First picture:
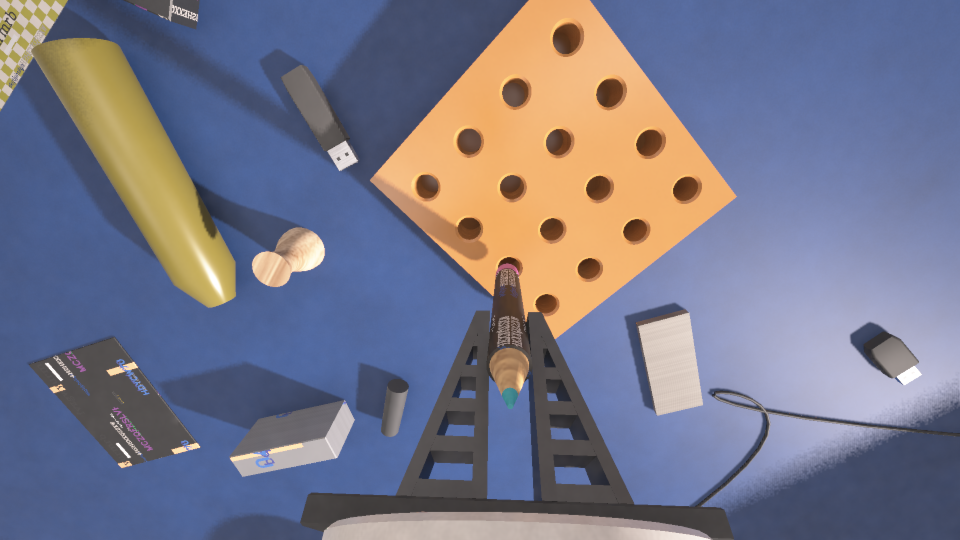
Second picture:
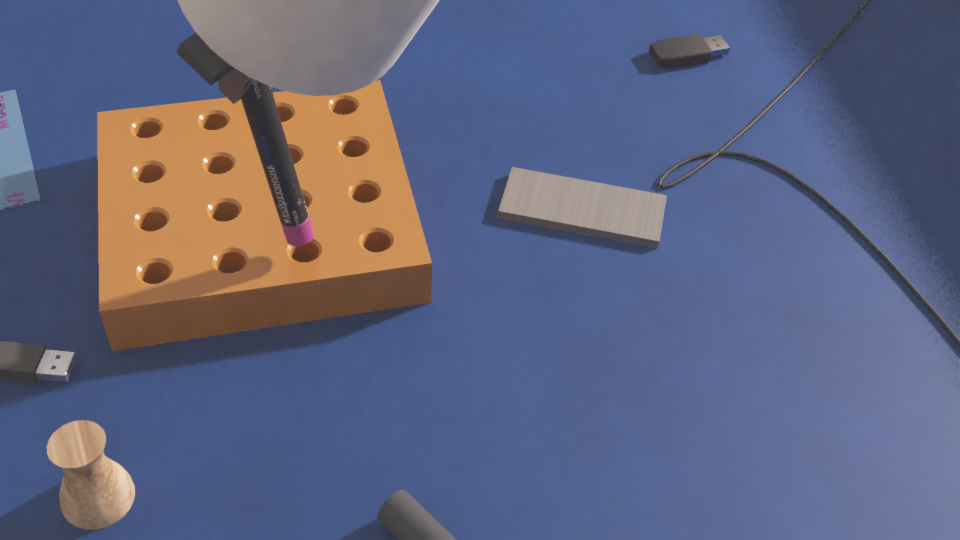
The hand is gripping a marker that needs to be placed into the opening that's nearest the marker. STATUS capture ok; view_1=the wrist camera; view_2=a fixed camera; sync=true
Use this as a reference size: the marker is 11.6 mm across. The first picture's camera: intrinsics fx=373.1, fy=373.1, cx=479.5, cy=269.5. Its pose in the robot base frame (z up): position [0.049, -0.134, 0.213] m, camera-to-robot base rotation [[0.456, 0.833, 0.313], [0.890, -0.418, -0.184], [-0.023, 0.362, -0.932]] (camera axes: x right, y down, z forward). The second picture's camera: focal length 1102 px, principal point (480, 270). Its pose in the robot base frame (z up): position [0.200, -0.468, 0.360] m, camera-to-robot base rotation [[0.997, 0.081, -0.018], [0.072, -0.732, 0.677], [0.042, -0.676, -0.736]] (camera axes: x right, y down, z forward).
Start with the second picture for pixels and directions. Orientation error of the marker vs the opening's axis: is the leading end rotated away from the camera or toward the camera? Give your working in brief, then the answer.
Leading end at (300, 238)
50 mm back along its center line: (271, 142)
If it were straight, that would be at (290, 145)
The difference has a component of 5.9 px away from the camera
At about 1.74 px/mm, that's 5.9 / 1.74 = 3.4 mm
Its rear end leans asin(3.4 / 50) = 4° that way, so its leading end points toward the camera
So: Toward
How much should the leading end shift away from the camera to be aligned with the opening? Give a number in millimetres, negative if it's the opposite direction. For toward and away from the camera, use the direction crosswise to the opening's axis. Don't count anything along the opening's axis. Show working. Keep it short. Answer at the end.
The second picture: leading end at (300, 238), opening at (304, 249)
The first picture: leading end at (507, 274), opening at (509, 268)
Let g be the gap along the axis, d the offset away from the second picture's camera, and s the offset to the right in the second picture
s ≈ -1.0 mm
In the second picture it looks 5.0 mm out along the axis: 0.69 g + 0.72 d = 5.0
In the first picture it looks 2.8 mm out along the axis: 0.36 g - 0.51 d + 0.78 s = 2.8
Solving: g = 8.4 mm, d = -1.1 mm
So: 1.1
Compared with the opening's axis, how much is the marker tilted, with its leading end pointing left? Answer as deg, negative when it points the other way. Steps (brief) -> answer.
Leading end at (300, 238)
50 mm back along its center line: (271, 142)
If it were straight, that would be at (290, 145)
The difference has a component of 18.7 px left
At about 2.69 px/mm, that's 18.7 / 2.69 = 7.0 mm
Its rear end leans asin(7.0 / 50) = 8° that way, so its leading end points right
So: -8
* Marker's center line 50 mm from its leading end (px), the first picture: (507, 303)
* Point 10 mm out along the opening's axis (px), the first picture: (510, 275)
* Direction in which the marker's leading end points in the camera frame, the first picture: [0.07, -0.22, 0.97]
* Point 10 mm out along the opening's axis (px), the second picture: (302, 233)
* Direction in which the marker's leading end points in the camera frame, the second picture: [0.11, 0.70, 0.70]
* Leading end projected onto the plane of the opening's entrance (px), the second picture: (302, 252)
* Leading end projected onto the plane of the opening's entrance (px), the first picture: (506, 268)
